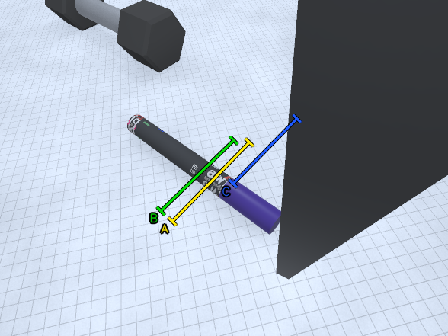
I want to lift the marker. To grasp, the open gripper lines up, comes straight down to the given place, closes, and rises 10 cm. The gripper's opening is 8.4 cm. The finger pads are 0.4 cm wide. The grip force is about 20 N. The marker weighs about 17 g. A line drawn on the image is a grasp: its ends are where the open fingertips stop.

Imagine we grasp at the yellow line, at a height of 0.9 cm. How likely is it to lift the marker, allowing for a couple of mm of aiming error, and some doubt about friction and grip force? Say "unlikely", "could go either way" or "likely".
likely
